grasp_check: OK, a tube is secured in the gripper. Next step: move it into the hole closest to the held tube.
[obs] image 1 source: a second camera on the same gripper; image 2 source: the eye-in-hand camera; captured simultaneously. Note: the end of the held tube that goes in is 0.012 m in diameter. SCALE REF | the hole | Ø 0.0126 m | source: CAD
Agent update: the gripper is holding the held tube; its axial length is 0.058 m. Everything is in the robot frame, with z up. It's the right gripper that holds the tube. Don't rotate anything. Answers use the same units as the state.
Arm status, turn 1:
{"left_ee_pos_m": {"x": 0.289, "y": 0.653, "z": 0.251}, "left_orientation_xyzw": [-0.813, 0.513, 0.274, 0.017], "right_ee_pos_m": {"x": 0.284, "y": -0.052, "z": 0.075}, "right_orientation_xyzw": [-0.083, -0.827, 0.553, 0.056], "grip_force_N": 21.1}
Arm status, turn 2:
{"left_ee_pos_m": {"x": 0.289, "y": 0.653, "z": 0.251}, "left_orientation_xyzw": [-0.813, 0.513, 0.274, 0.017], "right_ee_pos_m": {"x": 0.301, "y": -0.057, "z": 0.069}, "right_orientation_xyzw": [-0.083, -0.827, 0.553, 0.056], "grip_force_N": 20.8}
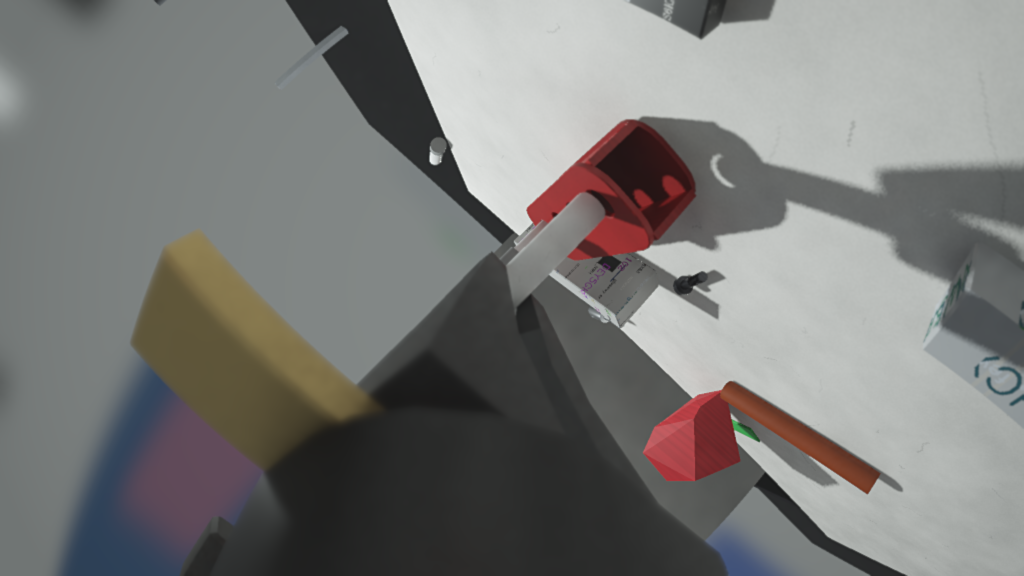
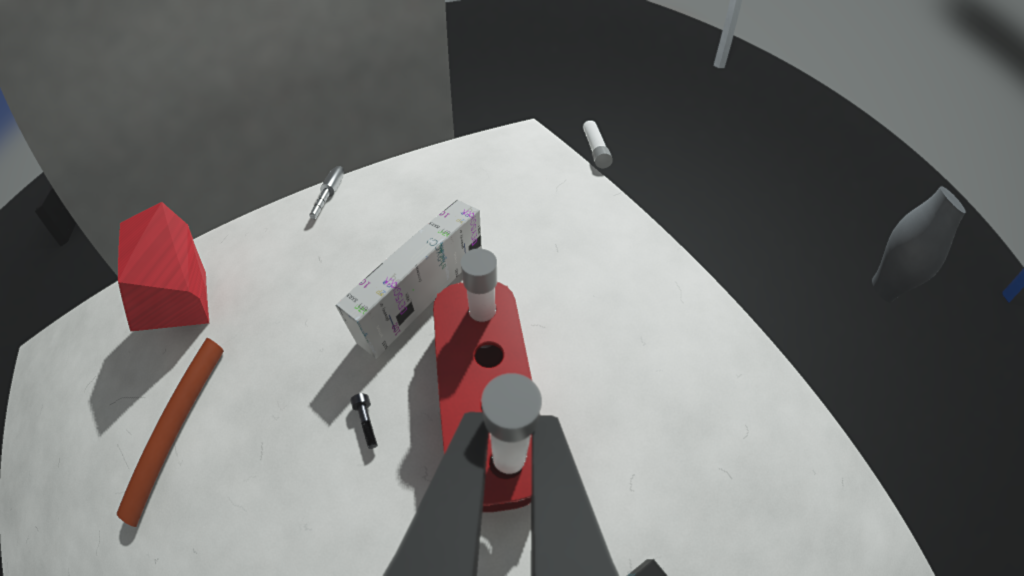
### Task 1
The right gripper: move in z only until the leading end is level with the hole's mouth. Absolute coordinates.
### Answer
{"x": 0.301, "y": -0.057, "z": 0.068}
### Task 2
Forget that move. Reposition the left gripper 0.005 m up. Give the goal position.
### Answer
{"x": 0.289, "y": 0.653, "z": 0.256}
